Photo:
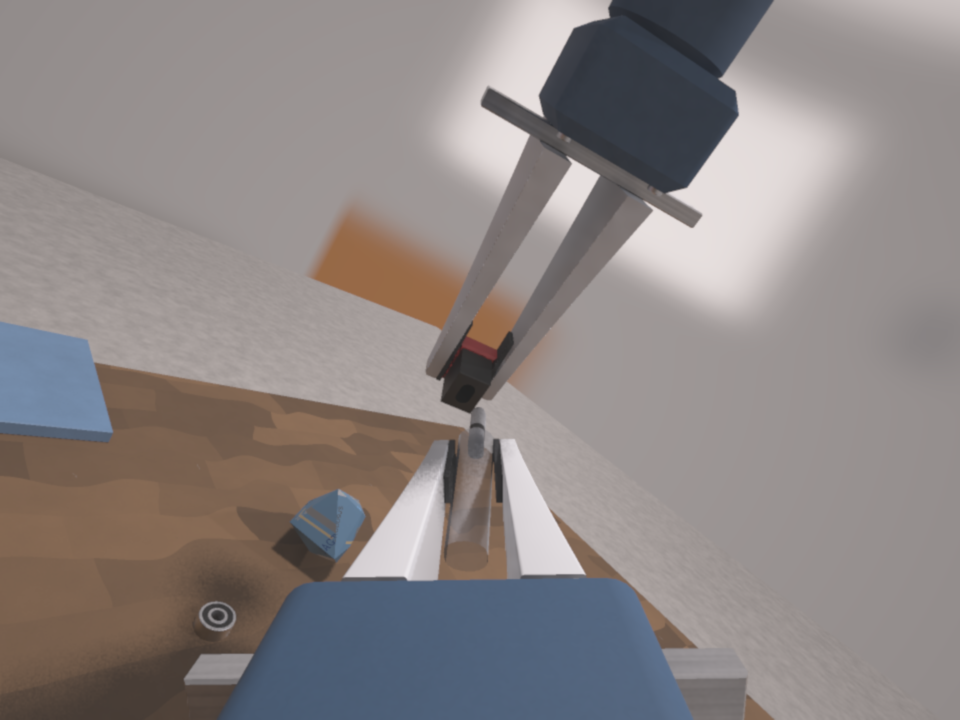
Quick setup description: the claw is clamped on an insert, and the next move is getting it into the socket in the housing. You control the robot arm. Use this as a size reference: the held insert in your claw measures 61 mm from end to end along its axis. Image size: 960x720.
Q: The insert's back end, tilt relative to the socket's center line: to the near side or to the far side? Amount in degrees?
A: 0 deg
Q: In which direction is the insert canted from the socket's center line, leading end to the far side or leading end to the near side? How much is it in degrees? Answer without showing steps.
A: 0 deg
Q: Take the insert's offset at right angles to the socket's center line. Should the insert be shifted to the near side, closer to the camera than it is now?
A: Yes
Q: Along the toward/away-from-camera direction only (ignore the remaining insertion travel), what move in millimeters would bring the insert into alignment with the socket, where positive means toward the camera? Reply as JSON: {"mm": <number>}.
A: {"mm": 1.0}
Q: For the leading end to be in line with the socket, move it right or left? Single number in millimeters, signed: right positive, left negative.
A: -6.0
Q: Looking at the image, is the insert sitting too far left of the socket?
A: No
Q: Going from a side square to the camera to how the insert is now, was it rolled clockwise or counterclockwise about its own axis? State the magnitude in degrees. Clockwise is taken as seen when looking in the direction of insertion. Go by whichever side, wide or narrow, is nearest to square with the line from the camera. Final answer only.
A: counterclockwise, 5 deg
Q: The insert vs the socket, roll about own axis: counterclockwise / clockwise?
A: counterclockwise
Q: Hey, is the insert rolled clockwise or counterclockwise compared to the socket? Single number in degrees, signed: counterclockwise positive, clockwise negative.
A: 29
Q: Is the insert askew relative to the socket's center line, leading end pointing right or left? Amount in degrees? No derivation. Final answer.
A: right, 1 deg
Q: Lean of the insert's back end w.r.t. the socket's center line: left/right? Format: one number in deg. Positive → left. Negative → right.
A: 1
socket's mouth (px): (465, 394)
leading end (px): (478, 414)
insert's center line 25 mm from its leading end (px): (474, 463)
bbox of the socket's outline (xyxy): [455, 384, 475, 403]
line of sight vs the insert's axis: 43 deg
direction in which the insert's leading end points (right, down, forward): [0.06, -0.59, 0.81]
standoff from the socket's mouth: 10.1 mm
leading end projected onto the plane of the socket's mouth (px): (480, 397)
